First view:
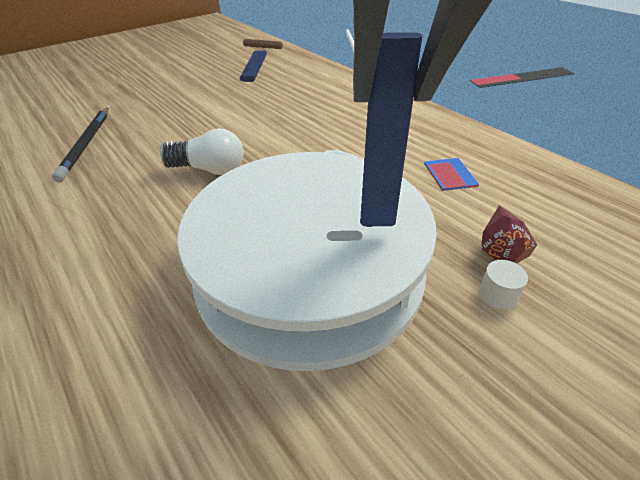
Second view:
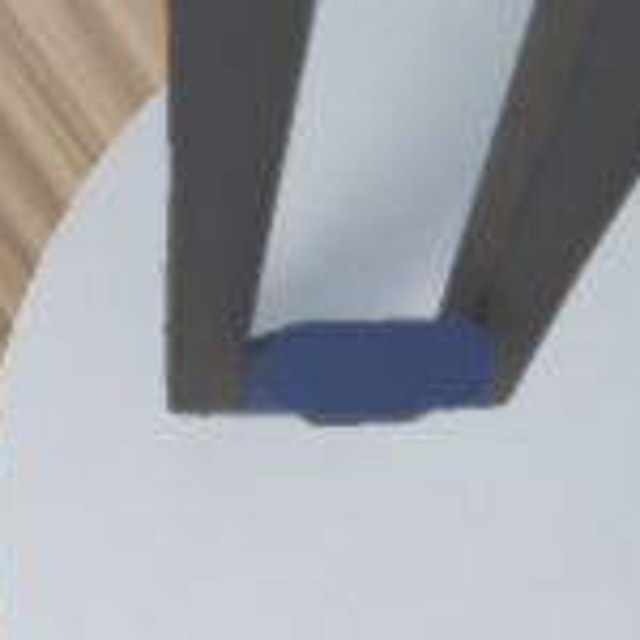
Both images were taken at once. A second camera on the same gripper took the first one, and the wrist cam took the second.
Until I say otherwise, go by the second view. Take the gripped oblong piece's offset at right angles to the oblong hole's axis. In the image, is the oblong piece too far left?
Yes
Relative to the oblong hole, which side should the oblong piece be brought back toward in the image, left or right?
Right
